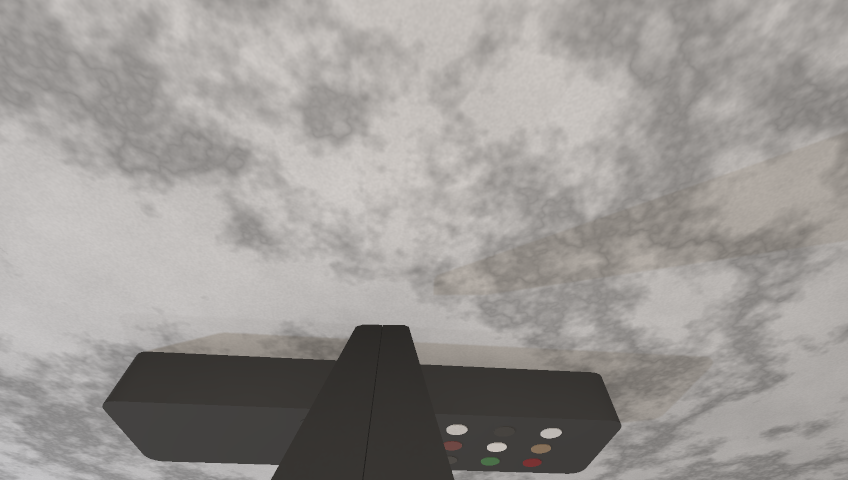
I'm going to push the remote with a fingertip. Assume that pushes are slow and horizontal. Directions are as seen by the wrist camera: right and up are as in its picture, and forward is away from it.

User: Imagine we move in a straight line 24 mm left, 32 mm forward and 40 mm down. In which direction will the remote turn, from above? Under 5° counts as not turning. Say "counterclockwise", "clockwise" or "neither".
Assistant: counterclockwise

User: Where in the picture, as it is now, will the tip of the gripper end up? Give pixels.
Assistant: [325, 421]
